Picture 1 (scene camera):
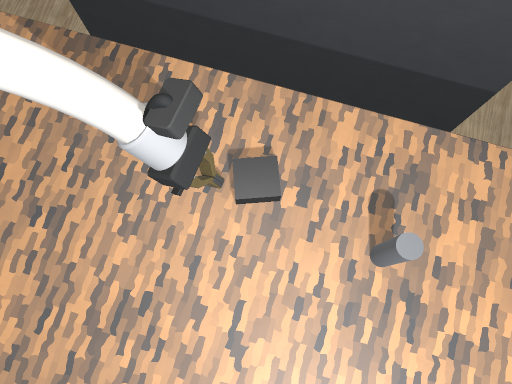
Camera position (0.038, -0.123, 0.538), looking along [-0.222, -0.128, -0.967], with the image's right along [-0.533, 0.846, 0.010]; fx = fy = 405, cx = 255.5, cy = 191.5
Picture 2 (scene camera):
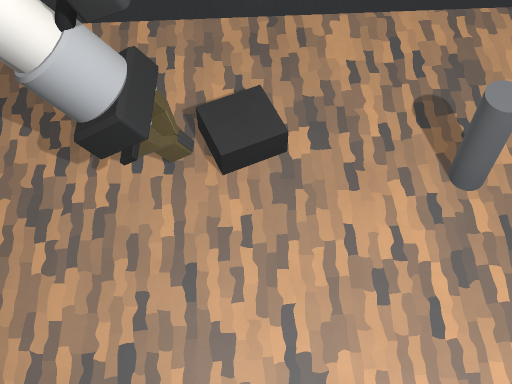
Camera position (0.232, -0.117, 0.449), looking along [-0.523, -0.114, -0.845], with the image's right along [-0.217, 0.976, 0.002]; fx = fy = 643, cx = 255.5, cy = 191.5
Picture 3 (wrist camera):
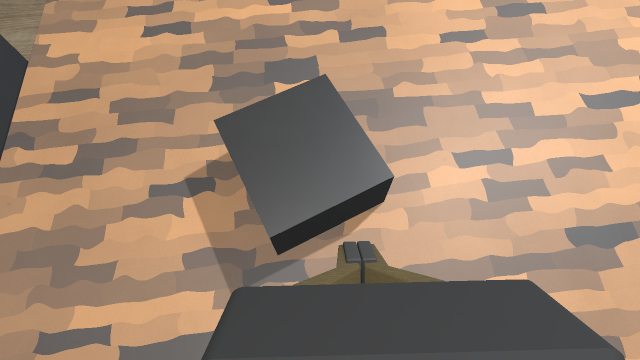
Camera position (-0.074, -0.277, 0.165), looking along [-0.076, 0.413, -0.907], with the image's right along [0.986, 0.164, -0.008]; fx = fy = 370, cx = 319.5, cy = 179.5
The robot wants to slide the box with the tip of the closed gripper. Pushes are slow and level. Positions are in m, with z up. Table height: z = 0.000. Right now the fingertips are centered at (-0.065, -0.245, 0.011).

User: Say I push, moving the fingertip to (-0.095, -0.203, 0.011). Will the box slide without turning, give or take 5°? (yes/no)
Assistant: yes
